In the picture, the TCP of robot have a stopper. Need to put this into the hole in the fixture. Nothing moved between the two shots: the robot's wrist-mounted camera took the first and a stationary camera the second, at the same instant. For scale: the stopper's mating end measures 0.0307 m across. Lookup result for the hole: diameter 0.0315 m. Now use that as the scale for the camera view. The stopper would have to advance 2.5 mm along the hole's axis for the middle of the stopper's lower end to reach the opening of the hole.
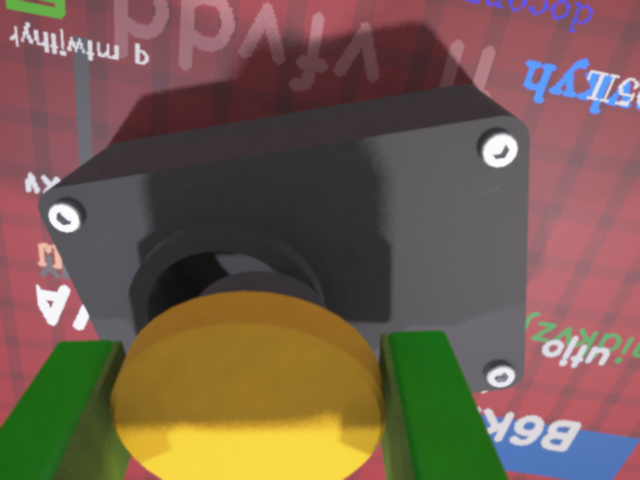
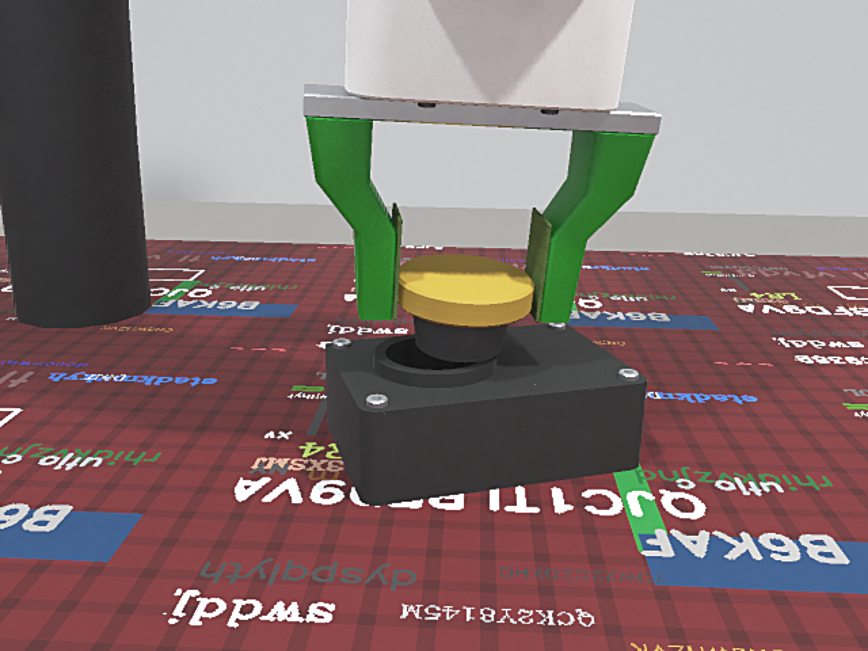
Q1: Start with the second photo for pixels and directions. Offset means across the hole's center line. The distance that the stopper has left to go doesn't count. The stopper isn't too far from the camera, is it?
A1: Yes, it is.
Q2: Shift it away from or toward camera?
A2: Toward
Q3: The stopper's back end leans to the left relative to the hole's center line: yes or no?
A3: no
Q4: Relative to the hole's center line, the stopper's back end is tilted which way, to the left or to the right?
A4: right
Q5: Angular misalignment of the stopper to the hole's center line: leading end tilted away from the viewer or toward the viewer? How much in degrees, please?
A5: away, 5 degrees
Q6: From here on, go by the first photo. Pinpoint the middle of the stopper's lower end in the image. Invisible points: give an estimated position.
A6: (261, 326)
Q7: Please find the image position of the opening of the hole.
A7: (226, 319)
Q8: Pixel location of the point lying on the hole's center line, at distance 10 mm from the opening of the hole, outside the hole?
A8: (215, 353)
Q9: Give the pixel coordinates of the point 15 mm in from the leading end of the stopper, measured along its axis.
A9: (254, 388)
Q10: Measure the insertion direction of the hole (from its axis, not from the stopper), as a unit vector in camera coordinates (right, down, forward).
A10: [0.03, -0.46, 0.89]
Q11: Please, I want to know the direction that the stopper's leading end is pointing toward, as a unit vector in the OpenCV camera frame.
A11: [-0.02, -0.55, 0.84]
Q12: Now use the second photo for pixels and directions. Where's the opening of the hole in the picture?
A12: (434, 352)
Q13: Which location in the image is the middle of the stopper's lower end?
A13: (458, 343)
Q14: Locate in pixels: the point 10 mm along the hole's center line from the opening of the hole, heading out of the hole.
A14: (435, 322)
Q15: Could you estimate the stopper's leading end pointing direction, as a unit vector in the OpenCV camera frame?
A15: [-0.07, 0.92, 0.39]
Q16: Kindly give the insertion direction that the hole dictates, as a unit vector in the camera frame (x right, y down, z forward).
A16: [-0.01, 0.95, 0.30]
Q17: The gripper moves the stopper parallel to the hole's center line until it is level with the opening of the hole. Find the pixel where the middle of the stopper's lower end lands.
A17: (458, 351)
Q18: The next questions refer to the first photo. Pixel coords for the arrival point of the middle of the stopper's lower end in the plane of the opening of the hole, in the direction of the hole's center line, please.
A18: (263, 318)
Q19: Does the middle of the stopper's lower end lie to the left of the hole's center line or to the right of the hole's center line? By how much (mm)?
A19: right, 7.1 mm
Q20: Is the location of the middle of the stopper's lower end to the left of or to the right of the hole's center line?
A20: right
